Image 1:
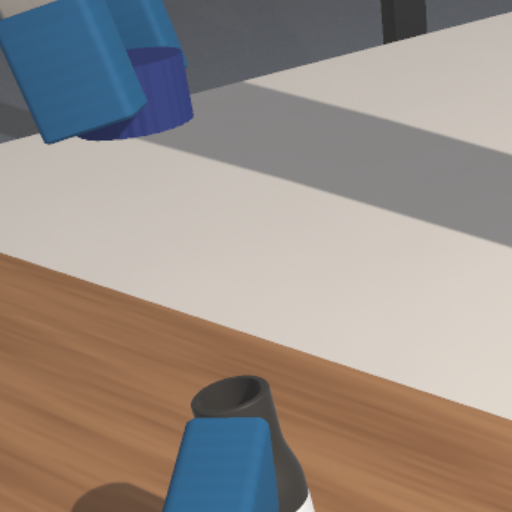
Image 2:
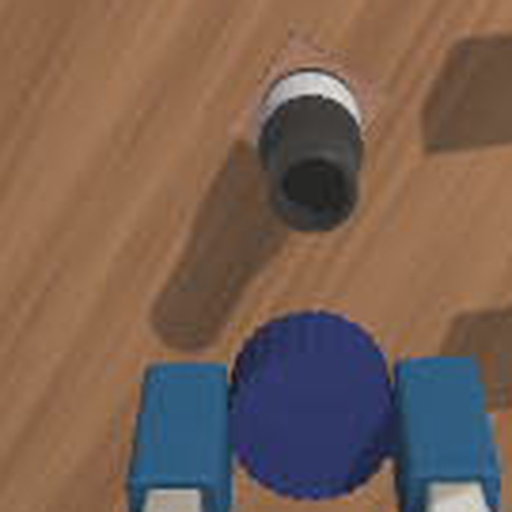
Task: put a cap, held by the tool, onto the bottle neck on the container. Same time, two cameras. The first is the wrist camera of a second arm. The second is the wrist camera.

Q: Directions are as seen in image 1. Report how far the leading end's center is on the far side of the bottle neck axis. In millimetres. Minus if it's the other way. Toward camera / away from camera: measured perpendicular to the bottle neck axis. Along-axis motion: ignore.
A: 3.1
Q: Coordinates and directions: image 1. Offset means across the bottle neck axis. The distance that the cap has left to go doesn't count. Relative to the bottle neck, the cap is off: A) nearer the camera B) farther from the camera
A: B
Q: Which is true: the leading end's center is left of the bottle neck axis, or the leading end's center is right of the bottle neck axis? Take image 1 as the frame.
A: left
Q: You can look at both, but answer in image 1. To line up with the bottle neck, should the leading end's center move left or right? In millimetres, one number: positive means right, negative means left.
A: 3.4
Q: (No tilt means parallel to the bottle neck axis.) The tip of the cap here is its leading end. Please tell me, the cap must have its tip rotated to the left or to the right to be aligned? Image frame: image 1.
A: To the right.
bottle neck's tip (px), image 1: [229, 393]
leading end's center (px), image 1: [135, 124]
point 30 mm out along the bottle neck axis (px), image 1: [190, 251]
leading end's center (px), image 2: [310, 382]
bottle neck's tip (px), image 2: [313, 193]
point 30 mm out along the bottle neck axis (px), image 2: [318, 270]
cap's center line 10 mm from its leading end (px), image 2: [311, 420]
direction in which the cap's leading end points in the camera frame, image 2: [0.01, -0.34, 0.94]
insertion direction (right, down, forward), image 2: [-0.01, -0.40, 0.92]
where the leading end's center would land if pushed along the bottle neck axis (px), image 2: [303, 216]
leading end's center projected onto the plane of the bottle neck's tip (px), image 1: [210, 392]
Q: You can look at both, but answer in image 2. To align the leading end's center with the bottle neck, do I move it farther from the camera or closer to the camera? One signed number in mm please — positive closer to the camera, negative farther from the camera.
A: 4.1
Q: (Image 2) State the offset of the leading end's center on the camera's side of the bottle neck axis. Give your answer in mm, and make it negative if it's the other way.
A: -4.1
